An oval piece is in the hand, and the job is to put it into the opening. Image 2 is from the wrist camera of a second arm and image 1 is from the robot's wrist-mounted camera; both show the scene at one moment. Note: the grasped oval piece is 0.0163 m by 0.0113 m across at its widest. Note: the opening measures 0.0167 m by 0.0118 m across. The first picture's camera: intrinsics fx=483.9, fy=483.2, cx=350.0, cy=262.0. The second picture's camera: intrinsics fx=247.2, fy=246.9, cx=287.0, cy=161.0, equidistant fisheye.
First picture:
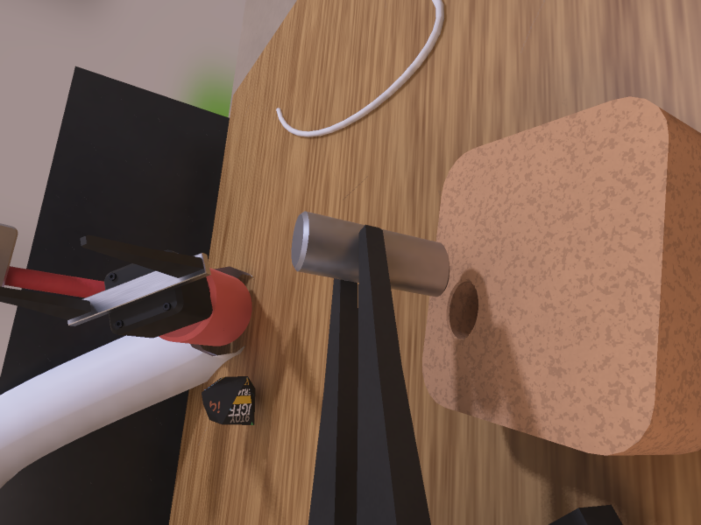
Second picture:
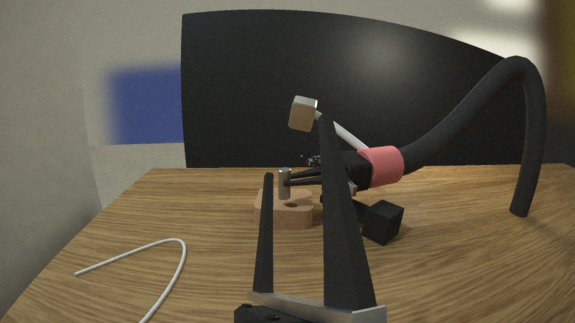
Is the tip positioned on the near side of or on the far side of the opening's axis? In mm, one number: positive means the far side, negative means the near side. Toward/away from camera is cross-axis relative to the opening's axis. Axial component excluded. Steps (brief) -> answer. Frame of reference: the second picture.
The second picture: tip at (284, 198), opening at (291, 205)
The first picture: tip at (440, 269), opening at (461, 309)
Let g be the gap along the axis, d the offset away from the second picture's camera, and s the offset to the right in the second picture
s ≈ -9.8 mm
In the second picture it looks 8.7 mm out along the axis: 0.89 g + 0.46 d + 0.01 s = 8.7
In the first picture it looks 7.7 mm out along the axis: 0.73 g - 0.67 d - 0.08 s = 7.7
Solving: g = 9.7 mm, d = 0.3 mm
Answer: 0.3
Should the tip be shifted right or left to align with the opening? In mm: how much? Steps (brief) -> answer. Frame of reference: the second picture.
Tip at (284, 198), opening at (291, 205)
Gap along the axis ≈ 9.7 mm
Pushed straight in, it lands at (284, 204)
Its miss has a component of 7.5 px left
Scale that way ≈ 0.77 px/mm
Offset = 7.5 / 0.77 = 9.7 mm
Answer: 9.7 mm right
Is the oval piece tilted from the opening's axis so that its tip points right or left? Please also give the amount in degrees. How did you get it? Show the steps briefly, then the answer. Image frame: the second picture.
Tip at (284, 198)
30 mm back along its center line: (284, 177)
If it were straight, that would be at (284, 176)
The difference has a component of 0.2 px left
At about 0.81 px/mm, that's 0.2 / 0.81 = 0.2 mm
Its tail end leans asin(0.2 / 30) = 0° that way
Answer: 0°
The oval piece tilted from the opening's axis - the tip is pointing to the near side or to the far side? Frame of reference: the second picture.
Far side
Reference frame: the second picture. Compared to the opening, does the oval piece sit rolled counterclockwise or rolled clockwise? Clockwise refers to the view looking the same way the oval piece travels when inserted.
Counterclockwise
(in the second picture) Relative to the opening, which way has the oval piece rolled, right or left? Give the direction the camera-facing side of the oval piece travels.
Right
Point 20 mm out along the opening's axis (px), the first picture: (406, 299)
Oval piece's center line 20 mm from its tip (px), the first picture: (376, 256)
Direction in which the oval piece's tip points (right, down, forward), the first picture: [0.91, 0.18, 0.37]
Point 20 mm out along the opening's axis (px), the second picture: (292, 191)
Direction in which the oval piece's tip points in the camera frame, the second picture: [-0.01, 0.91, 0.42]
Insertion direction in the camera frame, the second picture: [-0.02, 0.95, 0.30]
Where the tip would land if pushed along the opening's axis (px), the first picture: (465, 275)
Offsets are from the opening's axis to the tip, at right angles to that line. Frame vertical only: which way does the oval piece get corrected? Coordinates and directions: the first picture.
Toward the bottom
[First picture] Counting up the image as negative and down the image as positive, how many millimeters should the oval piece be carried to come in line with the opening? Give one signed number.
+9.8 mm
